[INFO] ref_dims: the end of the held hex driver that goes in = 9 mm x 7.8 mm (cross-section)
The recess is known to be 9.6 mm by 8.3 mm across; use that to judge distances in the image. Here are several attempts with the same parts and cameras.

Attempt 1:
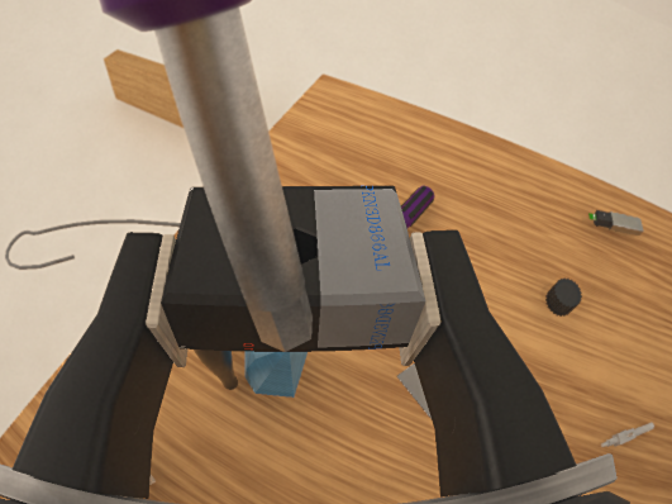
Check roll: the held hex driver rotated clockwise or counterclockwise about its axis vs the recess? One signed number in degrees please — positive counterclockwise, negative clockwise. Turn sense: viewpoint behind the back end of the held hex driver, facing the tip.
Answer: -4
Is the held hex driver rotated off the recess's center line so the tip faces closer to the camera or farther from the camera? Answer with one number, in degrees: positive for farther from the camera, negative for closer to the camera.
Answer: -8
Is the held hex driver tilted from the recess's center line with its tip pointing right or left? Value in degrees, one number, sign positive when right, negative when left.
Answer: +11

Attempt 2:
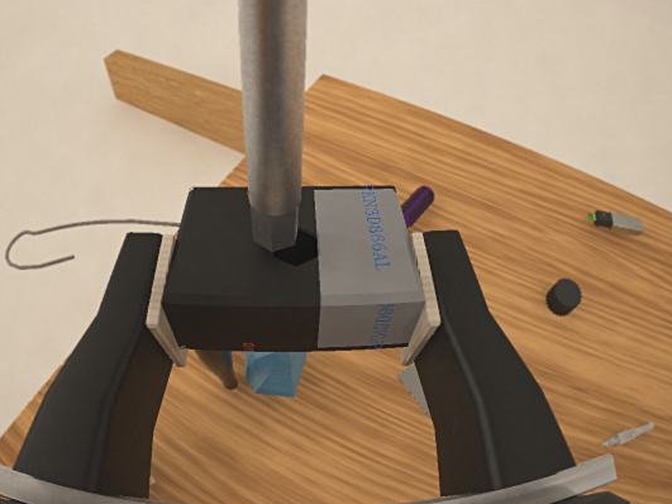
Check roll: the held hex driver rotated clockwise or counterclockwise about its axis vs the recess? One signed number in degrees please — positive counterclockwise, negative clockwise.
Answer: -7
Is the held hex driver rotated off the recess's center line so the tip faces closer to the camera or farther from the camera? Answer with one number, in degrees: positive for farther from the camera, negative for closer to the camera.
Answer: +2
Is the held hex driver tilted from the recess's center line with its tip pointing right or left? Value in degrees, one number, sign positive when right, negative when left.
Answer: -1

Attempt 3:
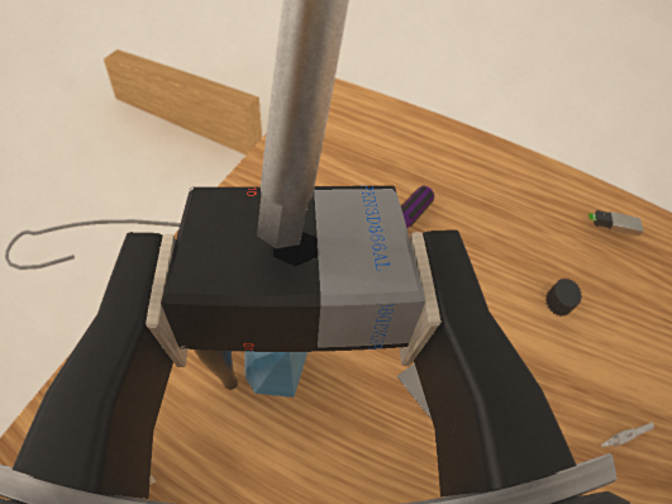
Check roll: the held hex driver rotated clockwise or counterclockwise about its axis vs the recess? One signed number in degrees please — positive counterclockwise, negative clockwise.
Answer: -9
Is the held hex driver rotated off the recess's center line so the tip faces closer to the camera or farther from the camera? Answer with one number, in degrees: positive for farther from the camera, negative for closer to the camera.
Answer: -5
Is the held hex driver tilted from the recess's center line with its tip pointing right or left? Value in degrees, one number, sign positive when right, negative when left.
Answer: -8

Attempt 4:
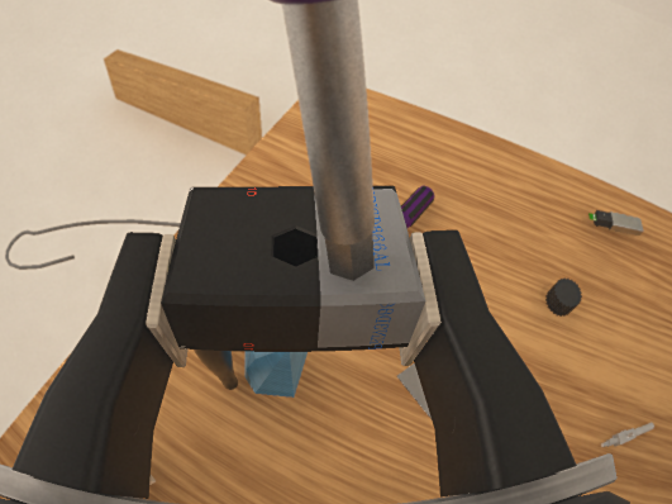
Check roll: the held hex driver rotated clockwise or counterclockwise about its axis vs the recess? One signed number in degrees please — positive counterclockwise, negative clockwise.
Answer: 0
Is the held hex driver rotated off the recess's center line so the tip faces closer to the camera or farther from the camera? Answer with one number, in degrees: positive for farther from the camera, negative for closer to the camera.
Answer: +1
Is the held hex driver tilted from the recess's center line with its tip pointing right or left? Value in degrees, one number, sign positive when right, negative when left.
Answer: +9

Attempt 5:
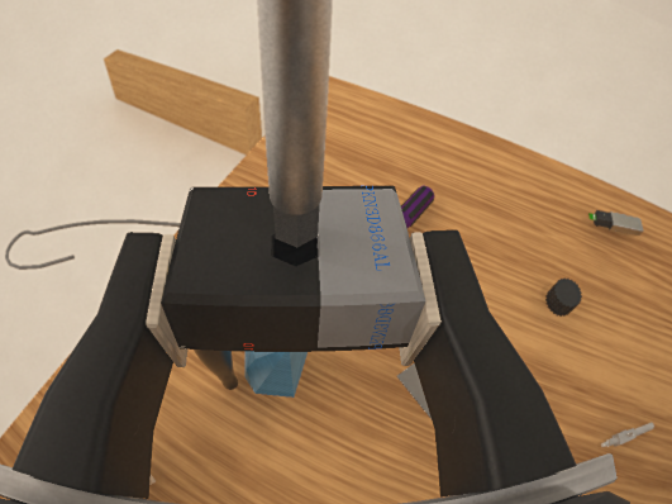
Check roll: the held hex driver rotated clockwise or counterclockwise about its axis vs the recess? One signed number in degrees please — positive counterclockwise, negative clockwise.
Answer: +3
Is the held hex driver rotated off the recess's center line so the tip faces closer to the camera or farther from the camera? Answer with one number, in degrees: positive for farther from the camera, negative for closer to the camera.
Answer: +8
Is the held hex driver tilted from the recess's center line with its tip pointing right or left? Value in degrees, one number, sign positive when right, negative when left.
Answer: 0

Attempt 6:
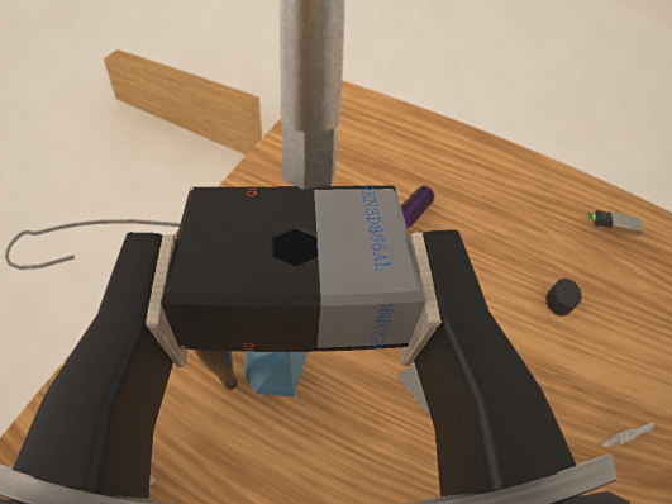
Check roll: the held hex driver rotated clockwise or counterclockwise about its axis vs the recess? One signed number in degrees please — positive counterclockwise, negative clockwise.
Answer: -13
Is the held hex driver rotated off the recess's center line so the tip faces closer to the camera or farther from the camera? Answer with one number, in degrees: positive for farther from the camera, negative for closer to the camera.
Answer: -8
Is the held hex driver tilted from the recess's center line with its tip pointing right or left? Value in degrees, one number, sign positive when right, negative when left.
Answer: 0

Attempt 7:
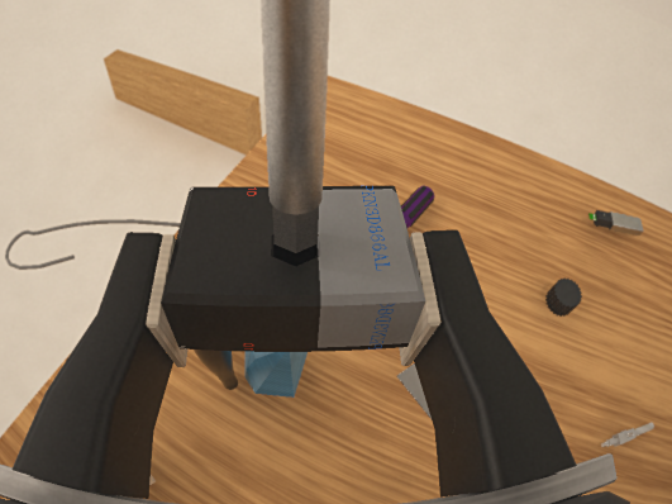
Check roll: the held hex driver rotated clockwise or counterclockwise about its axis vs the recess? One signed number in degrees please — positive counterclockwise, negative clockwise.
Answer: 0
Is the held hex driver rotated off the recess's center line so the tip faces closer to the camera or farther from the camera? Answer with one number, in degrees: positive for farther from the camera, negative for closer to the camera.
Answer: 0
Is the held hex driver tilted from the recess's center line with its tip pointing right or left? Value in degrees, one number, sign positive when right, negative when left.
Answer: 0

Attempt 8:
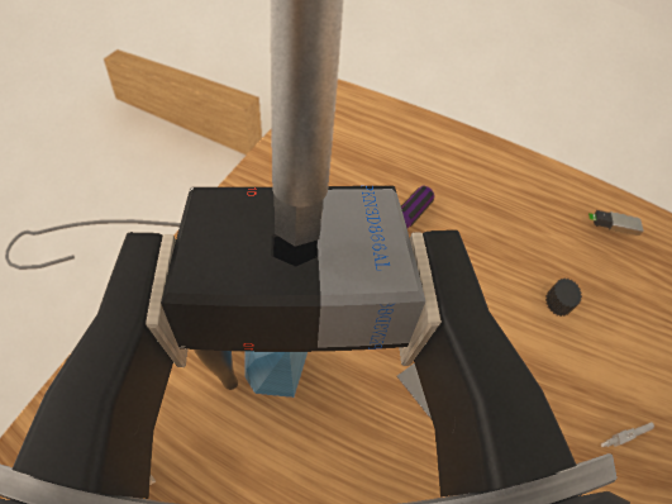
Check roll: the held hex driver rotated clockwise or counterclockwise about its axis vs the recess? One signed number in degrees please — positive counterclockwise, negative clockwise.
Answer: -9
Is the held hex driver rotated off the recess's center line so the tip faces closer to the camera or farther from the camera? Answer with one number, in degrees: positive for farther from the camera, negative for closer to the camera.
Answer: +2
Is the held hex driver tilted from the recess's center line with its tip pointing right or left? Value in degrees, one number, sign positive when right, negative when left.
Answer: -1
